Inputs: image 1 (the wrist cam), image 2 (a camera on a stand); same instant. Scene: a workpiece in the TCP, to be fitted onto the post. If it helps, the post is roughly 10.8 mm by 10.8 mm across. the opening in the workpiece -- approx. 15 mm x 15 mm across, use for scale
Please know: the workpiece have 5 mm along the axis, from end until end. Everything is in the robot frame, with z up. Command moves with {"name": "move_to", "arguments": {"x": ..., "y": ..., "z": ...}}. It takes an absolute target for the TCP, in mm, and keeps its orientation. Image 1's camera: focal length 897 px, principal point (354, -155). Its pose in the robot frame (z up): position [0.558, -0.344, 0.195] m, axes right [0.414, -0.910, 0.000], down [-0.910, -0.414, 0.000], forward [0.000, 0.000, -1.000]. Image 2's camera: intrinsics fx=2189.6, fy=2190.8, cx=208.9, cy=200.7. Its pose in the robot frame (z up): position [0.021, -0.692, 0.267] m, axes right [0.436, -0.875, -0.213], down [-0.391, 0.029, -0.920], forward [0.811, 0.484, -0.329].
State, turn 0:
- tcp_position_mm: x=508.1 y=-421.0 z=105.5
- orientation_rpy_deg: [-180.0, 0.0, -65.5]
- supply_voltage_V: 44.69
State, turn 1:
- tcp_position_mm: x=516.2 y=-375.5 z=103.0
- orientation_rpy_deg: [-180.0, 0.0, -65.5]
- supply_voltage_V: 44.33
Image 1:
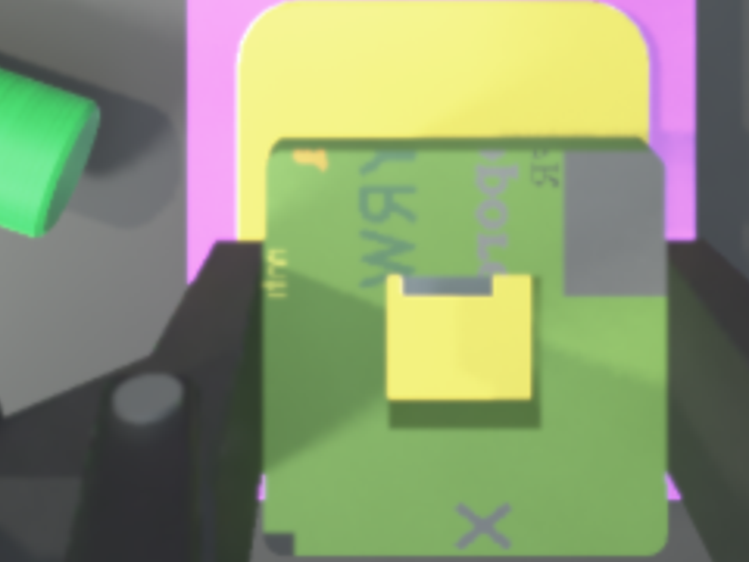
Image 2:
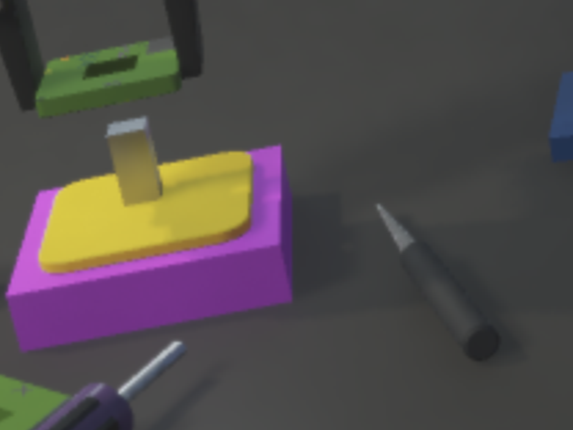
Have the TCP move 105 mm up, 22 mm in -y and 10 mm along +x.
{"name": "move_to", "arguments": {"x": 526.2, "y": -397.5, "z": 208.0}}
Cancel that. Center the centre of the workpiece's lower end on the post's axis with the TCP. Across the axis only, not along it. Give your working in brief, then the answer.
Now at x=516.2 y=-375.5 z=103.0
Move by x=1.7 y=0.6 z=0.0
x: 516.2 + 1.7 = 517.9
y: -375.5 + 0.6 = -374.9
z: 103.0 + 0.0 = 103.0
So: {"name": "move_to", "arguments": {"x": 517.9, "y": -374.9, "z": 103.0}}
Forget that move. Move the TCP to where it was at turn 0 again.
{"name": "move_to", "arguments": {"x": 508.1, "y": -421.0, "z": 105.5}}
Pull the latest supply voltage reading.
44.33 V
